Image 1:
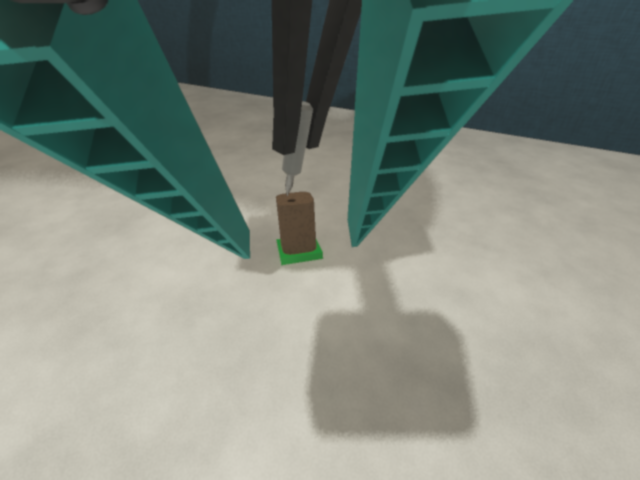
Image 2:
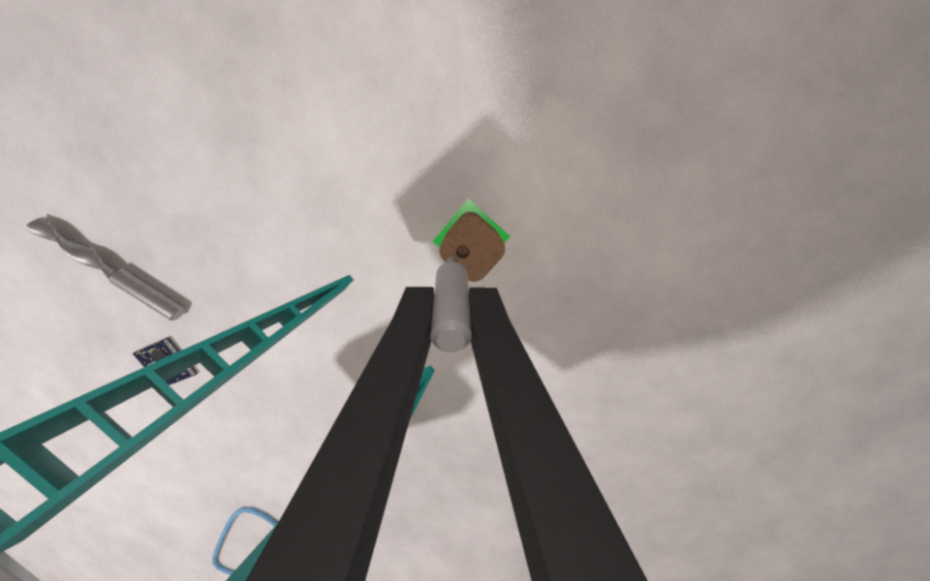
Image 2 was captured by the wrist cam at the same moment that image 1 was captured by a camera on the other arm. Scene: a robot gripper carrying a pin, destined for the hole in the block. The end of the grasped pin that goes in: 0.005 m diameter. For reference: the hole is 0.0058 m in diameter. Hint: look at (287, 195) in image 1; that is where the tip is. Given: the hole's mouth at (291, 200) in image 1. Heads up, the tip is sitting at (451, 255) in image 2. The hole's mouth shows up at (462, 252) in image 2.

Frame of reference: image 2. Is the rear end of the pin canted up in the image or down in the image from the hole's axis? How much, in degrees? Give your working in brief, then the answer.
Tip at (451, 255)
50 mm back along its center line: (451, 326)
If it were straight, that would be at (444, 284)
The difference has a component of 43.9 px down in the image
At about 3.18 px/mm, that's 43.9 / 3.18 = 13.8 mm
Its rear end leans asin(13.8 / 50) = 16° that way, so its tip points up in the image
So: Down, 16°

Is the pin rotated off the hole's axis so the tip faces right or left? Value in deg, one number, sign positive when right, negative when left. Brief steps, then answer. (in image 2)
Tip at (451, 255)
50 mm back along its center line: (451, 326)
If it were straight, that would be at (444, 284)
The difference has a component of 5.6 px right
At about 3.33 px/mm, that's 5.6 / 3.33 = 1.7 mm
Its rear end leans asin(1.7 / 50) = 2° that way, so its tip points left
So: -2

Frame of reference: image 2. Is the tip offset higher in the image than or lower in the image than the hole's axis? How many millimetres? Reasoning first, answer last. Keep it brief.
Tip at (451, 255), hole at (462, 252)
Gap along the axis ≈ 4.6 mm
Pushed straight in, it lands at (452, 253)
Its miss has a component of 1.4 px down in the image
Scale that way ≈ 2.28 px/mm
Offset = 1.4 / 2.28 = 0.6 mm
So: Lower, 0.6 mm
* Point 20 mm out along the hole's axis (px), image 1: (289, 170)
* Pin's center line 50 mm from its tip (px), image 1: (300, 116)
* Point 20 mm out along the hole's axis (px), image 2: (461, 260)
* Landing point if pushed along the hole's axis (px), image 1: (287, 202)

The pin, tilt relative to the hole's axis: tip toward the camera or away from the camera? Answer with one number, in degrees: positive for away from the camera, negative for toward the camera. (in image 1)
10

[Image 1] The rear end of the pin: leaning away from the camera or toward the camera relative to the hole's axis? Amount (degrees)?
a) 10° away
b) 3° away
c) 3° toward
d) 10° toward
d
